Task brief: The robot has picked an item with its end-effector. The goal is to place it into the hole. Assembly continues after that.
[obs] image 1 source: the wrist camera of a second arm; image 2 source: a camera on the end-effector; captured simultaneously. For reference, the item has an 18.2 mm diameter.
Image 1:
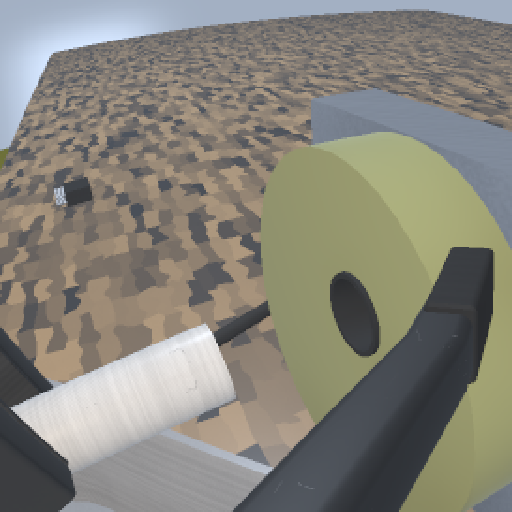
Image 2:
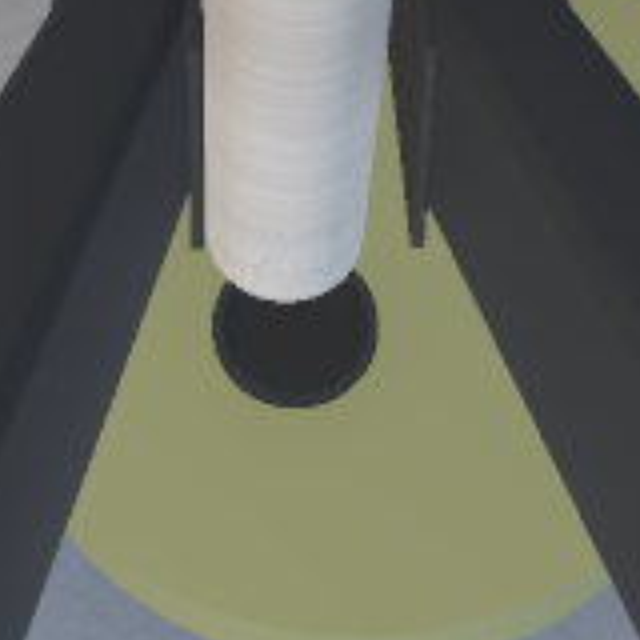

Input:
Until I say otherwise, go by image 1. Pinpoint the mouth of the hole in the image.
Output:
(351, 315)
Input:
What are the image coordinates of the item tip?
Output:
(219, 361)
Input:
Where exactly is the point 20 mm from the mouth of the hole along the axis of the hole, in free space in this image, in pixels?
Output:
(280, 342)
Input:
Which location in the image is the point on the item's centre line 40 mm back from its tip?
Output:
(63, 430)
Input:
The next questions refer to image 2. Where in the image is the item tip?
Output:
(284, 229)
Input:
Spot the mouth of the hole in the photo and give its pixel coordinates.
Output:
(294, 323)
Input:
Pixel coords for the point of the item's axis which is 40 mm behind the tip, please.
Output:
(294, 44)
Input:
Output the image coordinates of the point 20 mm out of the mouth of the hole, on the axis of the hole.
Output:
(289, 268)
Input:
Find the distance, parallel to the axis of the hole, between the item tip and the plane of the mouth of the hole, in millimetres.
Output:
36 mm
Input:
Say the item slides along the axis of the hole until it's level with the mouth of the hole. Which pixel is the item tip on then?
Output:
(295, 334)
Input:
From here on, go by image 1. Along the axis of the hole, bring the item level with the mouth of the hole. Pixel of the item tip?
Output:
(351, 310)
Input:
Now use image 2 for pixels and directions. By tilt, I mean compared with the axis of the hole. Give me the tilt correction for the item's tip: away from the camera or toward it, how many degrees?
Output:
Away from the camera, 5°
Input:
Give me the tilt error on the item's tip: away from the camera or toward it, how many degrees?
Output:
Toward the camera, 5°
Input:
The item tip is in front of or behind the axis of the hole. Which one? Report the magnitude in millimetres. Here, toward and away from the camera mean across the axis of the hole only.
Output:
in front, 1 mm
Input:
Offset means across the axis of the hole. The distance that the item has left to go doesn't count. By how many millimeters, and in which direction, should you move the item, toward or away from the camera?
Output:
1 mm away from the camera
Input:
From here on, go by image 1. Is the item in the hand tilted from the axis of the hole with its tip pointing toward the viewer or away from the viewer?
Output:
toward
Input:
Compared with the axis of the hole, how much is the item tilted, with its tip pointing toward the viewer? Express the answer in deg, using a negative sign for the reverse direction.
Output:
6
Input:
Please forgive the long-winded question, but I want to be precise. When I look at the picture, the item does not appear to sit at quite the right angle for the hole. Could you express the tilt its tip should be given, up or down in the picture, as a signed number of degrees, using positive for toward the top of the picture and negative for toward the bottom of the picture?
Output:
-2°
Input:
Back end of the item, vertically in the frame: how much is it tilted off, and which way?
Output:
2°, down
